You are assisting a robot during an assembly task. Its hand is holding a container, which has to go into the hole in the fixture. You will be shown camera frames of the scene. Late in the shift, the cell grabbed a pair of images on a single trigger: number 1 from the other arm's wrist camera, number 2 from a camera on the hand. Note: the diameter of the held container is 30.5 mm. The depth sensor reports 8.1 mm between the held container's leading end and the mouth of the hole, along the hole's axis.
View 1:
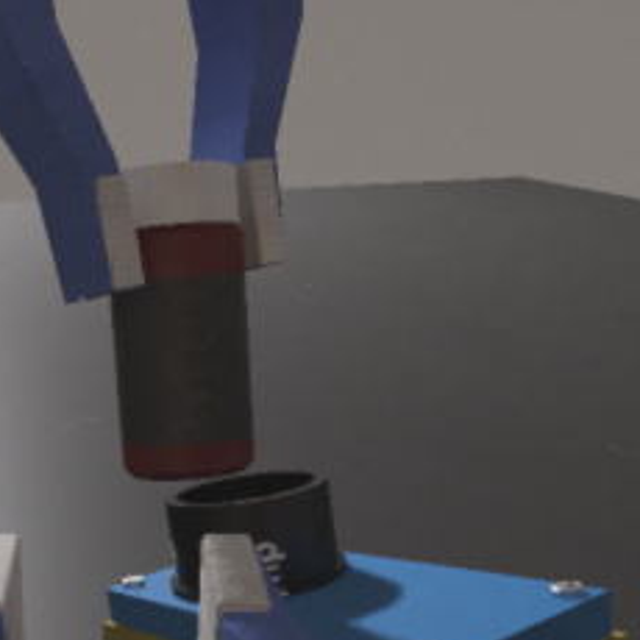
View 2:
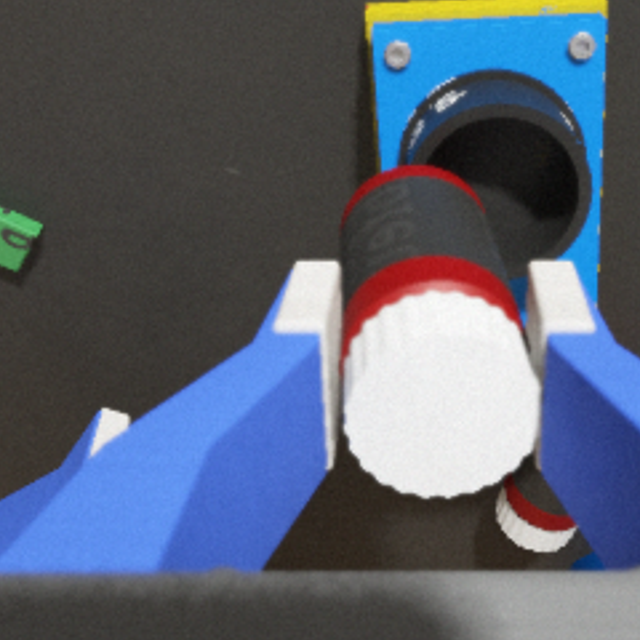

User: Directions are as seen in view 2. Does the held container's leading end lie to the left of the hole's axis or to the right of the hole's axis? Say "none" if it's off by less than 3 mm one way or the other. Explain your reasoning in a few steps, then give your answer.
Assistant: Leading end at (413, 230), hole at (498, 195)
Gap along the axis ≈ 8.1 mm
Pushed straight in, it lands at (413, 216)
Its miss has a component of 86.2 px to the left
Scale that way ≈ 4.65 px/mm
Offset = 86.2 / 4.65 = 18.5 mm
=> Left

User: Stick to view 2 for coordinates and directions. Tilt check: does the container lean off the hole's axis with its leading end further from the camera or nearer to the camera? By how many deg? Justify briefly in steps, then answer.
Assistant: If it were straight, the container would be seen about 22° from end-on
It's seen about 25° from end-on
Its tail end leans 25 - 22 = 3° further from the camera, so its leading end points nearer to the camera
=> 3° nearer

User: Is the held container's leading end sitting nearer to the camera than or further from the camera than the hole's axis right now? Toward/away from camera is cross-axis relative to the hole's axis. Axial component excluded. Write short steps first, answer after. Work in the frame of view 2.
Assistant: View 2: leading end at (413, 230), hole at (498, 195)
View 1: leading end at (189, 471), hole at (245, 486)
Let g be the gap along the axis, d the offset away from view 2's camera, and s the offset to the right in view 2
s ≈ -18.5 mm
In view 2 it looks 3.4 mm out along the axis: 0.35 g + 0.93 d + 0.12 s = 3.4
In view 1 it looks 5.5 mm out along the axis: 0.98 g - 0.14 d + 0.11 s = 5.5
Solving: g = 8.1 mm, d = 3.0 mm
=> Further
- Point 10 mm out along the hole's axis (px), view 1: (239, 447)
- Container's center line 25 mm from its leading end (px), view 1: (182, 362)
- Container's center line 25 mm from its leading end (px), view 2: (422, 286)
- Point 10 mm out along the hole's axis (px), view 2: (502, 212)
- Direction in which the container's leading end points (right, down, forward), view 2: [-0.09, -0.46, 0.89]
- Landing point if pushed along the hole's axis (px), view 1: (194, 505)

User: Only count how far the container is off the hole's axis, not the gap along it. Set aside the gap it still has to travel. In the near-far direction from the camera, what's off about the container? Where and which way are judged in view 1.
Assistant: It's too near the camera.

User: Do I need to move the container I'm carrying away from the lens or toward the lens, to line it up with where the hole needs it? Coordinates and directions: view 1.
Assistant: I need to move it away from the lens.
